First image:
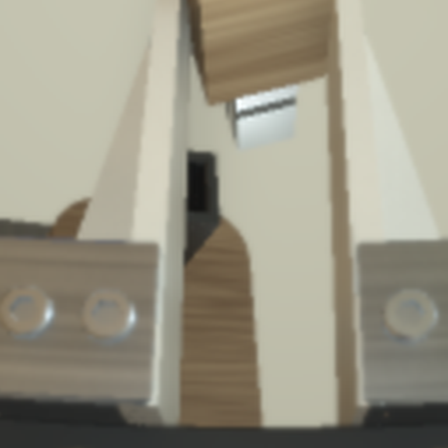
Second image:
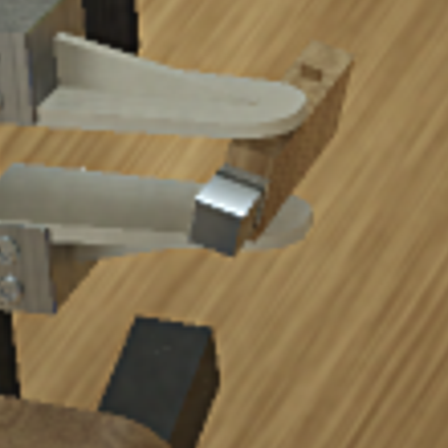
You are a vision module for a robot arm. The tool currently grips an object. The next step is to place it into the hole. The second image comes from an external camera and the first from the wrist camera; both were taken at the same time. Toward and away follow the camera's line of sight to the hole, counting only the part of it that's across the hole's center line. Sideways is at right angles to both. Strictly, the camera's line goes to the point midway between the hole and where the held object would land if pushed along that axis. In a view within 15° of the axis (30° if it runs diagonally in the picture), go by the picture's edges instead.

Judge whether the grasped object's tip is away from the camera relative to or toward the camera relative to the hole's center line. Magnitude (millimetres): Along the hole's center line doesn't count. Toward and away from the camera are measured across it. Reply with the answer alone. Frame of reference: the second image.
4.8 mm toward

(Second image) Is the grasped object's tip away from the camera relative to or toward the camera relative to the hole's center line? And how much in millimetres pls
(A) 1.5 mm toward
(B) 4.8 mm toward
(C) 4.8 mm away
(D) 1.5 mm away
B

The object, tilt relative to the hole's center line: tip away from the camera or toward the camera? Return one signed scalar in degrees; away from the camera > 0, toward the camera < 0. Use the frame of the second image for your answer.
-19

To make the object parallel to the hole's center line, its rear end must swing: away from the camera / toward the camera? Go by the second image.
toward

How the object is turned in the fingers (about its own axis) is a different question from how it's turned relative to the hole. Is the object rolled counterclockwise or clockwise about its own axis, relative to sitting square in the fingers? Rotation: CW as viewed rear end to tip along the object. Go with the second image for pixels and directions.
counterclockwise

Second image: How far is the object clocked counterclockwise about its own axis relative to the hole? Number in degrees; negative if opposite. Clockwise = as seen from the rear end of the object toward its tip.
12

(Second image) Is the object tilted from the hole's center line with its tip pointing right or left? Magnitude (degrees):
8° left

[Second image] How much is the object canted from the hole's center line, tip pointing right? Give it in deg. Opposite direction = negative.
-8

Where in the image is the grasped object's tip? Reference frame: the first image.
(258, 121)

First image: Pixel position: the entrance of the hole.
(180, 184)

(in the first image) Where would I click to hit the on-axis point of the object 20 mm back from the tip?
(258, 51)

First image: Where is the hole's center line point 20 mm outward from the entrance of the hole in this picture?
(217, 131)

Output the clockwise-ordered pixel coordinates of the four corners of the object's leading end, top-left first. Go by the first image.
(224, 105), (276, 92), (292, 137), (239, 151)

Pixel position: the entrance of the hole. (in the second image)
(178, 349)

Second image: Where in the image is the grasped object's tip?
(214, 228)

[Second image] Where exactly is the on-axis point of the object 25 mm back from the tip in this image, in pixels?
(256, 174)

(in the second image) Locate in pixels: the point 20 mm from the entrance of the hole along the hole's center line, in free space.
(211, 268)

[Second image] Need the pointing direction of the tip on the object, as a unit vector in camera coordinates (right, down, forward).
[-0.22, 0.57, -0.79]

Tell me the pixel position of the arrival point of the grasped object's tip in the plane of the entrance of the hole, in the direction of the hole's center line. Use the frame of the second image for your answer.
(174, 328)

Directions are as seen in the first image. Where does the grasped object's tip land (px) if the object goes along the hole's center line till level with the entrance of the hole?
(209, 187)

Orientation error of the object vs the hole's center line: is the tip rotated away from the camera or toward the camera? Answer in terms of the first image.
away

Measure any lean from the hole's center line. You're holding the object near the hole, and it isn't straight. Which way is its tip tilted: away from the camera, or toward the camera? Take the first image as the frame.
away

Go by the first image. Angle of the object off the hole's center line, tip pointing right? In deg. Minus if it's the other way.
17
